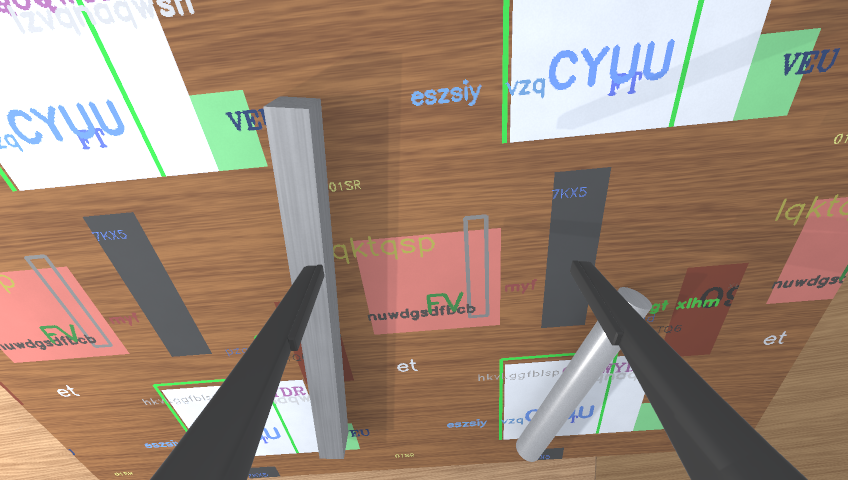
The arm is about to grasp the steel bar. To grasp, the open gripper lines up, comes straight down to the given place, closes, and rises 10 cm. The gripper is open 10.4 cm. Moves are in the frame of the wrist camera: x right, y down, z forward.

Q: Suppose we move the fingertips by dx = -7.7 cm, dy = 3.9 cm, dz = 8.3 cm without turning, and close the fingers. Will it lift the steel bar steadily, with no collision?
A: Yes

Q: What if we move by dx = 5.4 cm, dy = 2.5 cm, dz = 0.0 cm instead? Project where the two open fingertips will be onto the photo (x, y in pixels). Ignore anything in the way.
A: (453, 329) and (699, 324)

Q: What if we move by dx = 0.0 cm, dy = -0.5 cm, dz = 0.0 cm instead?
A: (323, 257) and (570, 253)

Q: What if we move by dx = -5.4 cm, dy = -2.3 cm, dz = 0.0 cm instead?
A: (195, 214) and (442, 210)
